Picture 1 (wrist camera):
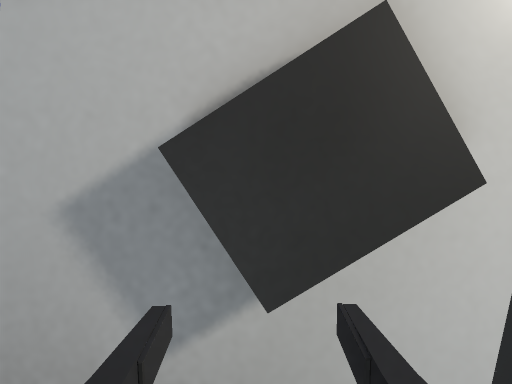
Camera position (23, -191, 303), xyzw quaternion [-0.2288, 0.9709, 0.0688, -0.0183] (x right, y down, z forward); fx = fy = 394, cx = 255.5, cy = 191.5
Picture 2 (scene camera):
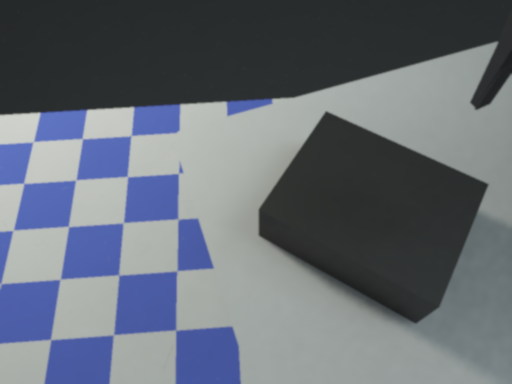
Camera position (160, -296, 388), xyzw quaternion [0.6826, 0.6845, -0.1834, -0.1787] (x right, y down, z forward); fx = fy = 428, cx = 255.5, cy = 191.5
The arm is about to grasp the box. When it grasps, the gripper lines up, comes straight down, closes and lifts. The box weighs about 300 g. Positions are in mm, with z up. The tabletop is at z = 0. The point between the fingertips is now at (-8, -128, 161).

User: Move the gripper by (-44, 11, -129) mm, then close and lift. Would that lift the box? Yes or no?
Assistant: No

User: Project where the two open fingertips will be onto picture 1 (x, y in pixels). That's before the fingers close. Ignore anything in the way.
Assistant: (257, 275) and (345, 274)

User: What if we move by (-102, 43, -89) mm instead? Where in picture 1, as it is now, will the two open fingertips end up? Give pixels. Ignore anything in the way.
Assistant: (318, 380) and (417, 379)
